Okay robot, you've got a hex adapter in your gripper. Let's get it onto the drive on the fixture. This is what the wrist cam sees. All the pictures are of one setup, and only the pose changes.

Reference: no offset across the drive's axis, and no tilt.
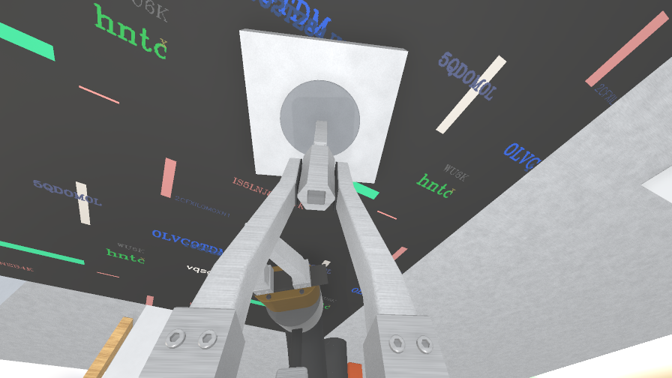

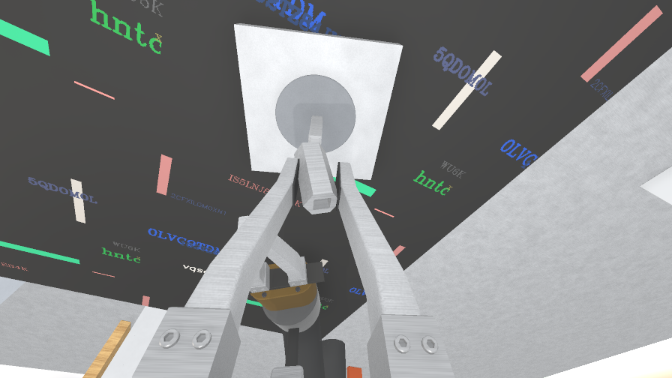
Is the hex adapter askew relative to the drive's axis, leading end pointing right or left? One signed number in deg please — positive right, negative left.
-14
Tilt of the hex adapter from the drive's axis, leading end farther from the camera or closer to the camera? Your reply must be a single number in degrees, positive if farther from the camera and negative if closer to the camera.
-12
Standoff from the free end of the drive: 14.9 mm
